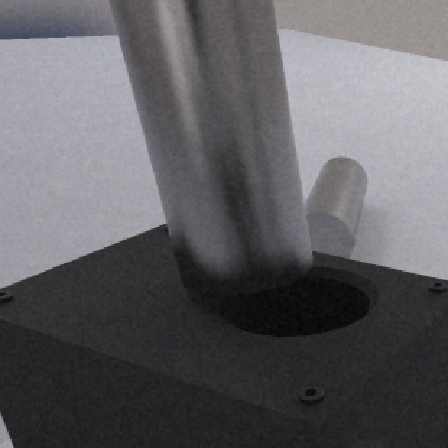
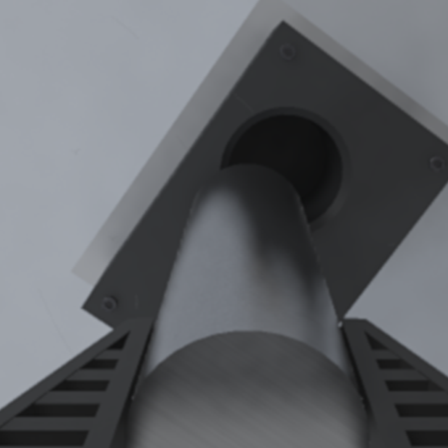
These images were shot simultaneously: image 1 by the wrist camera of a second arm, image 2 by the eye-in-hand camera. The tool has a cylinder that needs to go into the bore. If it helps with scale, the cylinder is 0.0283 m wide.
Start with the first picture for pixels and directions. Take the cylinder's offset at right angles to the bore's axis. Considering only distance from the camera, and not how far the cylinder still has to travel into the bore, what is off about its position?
It is too far from the camera
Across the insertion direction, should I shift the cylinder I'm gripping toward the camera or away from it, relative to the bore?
I should shift it toward the camera.
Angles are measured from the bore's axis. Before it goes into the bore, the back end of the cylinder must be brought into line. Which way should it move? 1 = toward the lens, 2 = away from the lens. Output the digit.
1
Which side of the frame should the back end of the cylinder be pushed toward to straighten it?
Right
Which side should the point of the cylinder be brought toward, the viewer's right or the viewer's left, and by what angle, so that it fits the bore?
The viewer's left, 3°
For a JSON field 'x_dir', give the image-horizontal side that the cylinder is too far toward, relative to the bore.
left
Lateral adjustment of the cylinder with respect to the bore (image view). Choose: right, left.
Right
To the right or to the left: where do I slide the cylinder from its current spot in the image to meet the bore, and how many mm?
To the right, 10.0 mm
